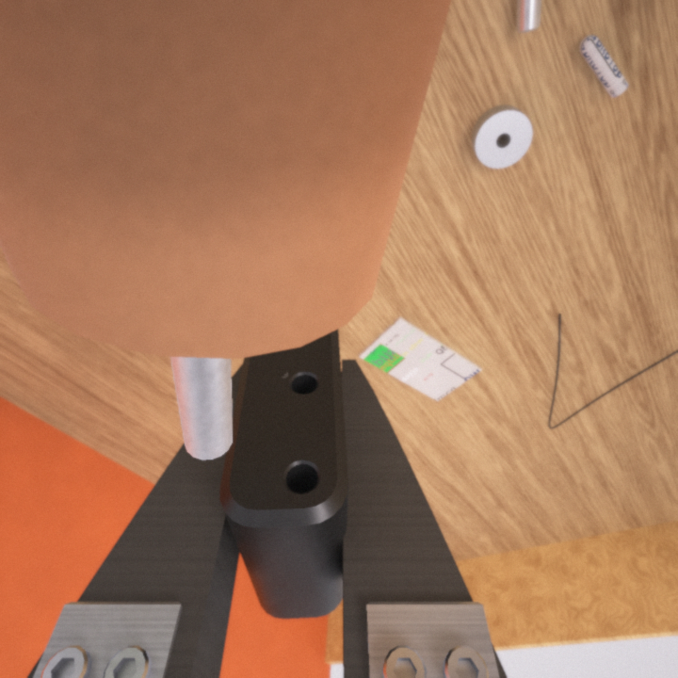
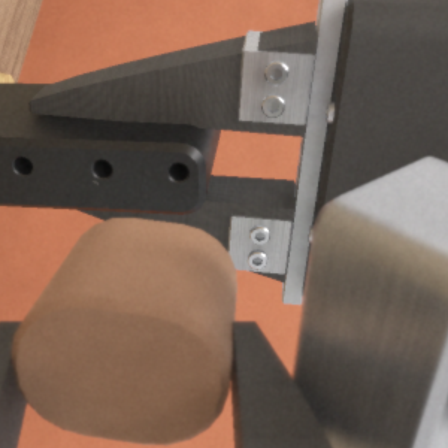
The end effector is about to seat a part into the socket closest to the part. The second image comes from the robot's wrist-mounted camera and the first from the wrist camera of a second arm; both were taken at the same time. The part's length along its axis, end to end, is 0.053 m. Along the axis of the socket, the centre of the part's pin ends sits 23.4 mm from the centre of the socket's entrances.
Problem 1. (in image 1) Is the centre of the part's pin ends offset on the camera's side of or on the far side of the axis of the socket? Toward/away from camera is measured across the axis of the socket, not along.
Camera's side
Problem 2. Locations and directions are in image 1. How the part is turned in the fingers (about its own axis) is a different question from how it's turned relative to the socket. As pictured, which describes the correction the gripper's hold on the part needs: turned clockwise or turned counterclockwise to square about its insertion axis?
It needs to be turned counterclockwise.
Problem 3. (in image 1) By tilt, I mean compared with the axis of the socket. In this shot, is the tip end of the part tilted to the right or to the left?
It's tilted to the left.
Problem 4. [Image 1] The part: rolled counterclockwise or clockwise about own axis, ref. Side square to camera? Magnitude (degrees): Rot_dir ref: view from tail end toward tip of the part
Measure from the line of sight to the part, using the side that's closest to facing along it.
14° clockwise
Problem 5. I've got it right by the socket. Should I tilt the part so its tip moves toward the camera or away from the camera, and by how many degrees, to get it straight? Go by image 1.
Tip toward the camera, 3°
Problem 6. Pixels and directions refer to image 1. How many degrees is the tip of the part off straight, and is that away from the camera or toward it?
3°, away from the camera
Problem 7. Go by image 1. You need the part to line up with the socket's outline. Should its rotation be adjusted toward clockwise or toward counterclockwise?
It should be adjusted toward counterclockwise.
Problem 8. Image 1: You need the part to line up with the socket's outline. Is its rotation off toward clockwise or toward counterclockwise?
It's off toward clockwise.
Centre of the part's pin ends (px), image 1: (233, 369)
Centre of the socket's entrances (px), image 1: (303, 425)
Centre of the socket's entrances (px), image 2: (140, 171)
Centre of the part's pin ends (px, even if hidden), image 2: (164, 244)
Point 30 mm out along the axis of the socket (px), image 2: (112, 232)
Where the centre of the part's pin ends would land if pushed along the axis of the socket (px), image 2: (179, 196)
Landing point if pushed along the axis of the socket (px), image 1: (259, 479)
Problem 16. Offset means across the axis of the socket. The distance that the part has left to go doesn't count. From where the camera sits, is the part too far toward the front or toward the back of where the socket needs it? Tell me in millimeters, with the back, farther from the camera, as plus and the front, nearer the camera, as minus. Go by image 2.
+2.5 mm
